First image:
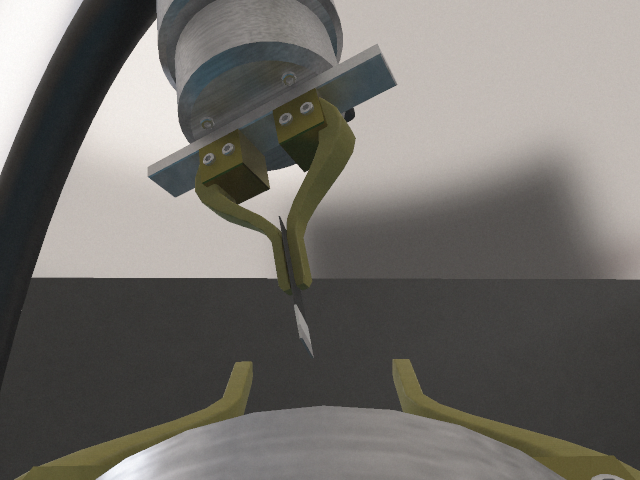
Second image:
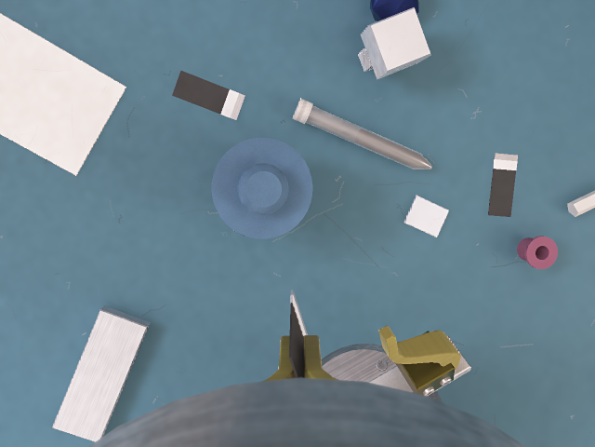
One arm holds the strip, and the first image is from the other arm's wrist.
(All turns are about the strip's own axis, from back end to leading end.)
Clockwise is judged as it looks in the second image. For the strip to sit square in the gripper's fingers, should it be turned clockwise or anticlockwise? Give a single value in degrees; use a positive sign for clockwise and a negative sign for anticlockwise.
16.3
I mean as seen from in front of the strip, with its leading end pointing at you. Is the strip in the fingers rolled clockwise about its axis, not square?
Yes
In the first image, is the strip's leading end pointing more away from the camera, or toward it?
Toward
